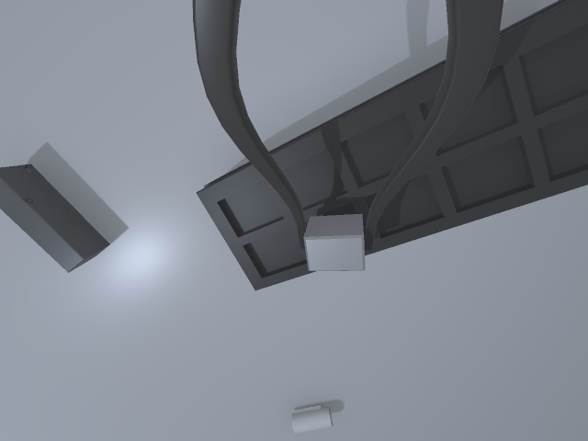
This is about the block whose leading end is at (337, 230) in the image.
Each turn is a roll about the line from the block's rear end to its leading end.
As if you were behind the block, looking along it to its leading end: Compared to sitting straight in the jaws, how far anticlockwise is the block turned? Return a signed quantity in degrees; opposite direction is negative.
+5
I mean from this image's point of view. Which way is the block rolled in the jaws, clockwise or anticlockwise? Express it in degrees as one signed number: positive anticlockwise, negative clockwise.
+5
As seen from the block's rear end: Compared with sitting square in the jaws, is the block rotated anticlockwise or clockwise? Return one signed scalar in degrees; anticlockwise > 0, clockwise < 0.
+5
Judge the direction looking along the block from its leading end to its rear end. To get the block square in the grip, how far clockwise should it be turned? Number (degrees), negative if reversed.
-5
